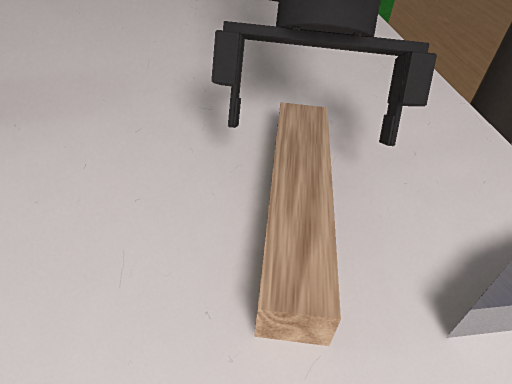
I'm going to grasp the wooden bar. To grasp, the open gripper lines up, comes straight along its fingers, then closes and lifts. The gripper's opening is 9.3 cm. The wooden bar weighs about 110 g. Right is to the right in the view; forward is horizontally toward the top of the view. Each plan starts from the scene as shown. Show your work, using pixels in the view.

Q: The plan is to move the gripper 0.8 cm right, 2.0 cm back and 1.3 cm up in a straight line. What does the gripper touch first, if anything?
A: Path of the gripper's tip: (309, 135) to (330, 138)
Height above the table: 4.2 cm to 5.5 cm
Nothing is in the way.
Answer: Nothing

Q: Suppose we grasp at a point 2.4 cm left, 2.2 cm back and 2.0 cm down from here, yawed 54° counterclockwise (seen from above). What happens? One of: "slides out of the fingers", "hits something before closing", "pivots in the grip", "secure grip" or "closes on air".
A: Open fingertips: (215, 219) and (312, 149)
Their height above the table: 2.2 cm
Way in: a finger hits the wooden bar at (297, 135).
Answer: hits something before closing
